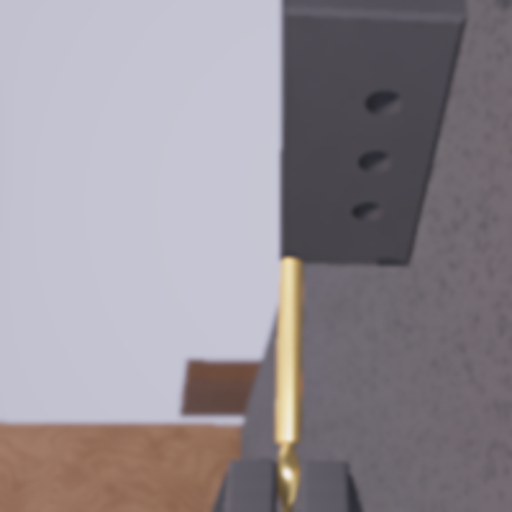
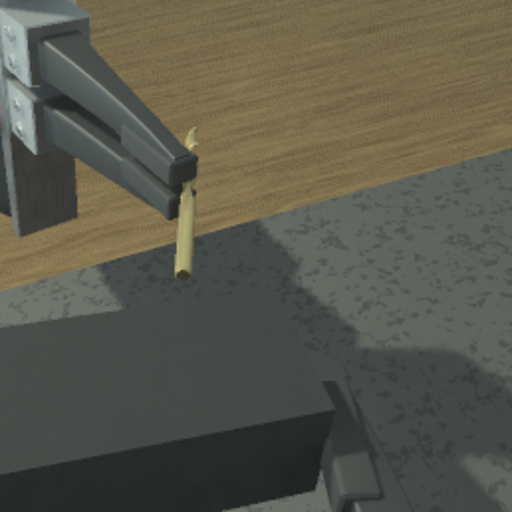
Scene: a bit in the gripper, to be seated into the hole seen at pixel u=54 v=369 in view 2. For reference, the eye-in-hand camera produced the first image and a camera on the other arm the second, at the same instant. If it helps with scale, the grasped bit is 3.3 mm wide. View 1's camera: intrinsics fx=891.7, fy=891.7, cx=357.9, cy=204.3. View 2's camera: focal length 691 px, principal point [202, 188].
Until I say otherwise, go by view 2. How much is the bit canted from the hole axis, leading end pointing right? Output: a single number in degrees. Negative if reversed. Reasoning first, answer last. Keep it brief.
Leading end at [183, 275]
50 mm back along its center line: [191, 141]
If it were straight, that would be at [134, 140]
The difference has a component of 55.5 px right
At about 4.09 px/mm, that's 55.5 / 4.09 = 13.6 mm
Its tail end leans asin(13.6 / 50) = 16° that way, so its leading end points left
=> -16
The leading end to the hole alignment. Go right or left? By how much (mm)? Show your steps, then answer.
Leading end at [183, 275], hole at [54, 369]
Gap along the axis ≈ 7.9 mm
Pushed straight in, it lands at [193, 304]
Its miss has a component of 150.4 px right
Scale that way ≈ 5.78 px/mm
Offset = 150.4 / 5.78 = 26.0 mm
=> 26.0 mm left
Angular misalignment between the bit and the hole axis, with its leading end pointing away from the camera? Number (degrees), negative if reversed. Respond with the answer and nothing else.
-3
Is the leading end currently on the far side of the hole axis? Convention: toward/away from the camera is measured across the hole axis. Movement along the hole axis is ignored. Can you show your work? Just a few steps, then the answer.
View 2: leading end at [183, 275], hole at [54, 369]
View 1: leading end at [291, 260], hole at [384, 103]
Let g be the gap along the axis, d the offset away from view 2's camera, and s the offset to the right in view 2
s ≈ 26.0 mm
In view 2 it looks 12.8 mm out along the axis: 0.75 g - 0.66 d + 0.09 s = 12.8
In view 1 it looks -13.7 mm across the axis (right is positive): 0.96 d - 0.27 s = -13.7
Solving: g = 7.8 mm, d = -7.0 mm
=> no
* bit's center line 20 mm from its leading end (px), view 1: [289, 407]
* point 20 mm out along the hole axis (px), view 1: [389, 241]
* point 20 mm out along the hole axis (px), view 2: [45, 292]
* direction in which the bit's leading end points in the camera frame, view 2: [-0.02, 0.55, -0.84]
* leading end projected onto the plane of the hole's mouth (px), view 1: [293, 214]
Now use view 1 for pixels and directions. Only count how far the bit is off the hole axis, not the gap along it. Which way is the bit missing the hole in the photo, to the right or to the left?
It's missing it to the left.
